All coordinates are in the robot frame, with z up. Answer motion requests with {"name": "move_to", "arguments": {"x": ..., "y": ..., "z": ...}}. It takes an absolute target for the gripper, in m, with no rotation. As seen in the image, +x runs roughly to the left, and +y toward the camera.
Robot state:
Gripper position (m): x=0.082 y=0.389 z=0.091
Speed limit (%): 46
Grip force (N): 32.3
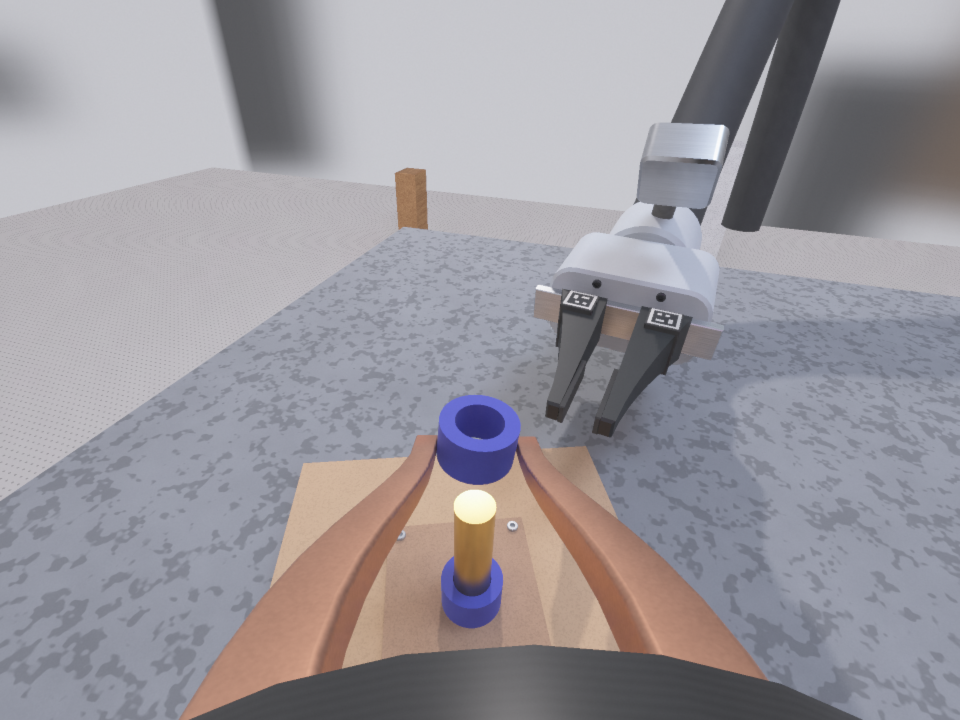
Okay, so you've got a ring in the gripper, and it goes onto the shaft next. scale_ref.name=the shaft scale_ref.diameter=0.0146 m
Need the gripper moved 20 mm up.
{"name": "move_to", "arguments": {"x": 0.082, "y": 0.389, "z": 0.111}}
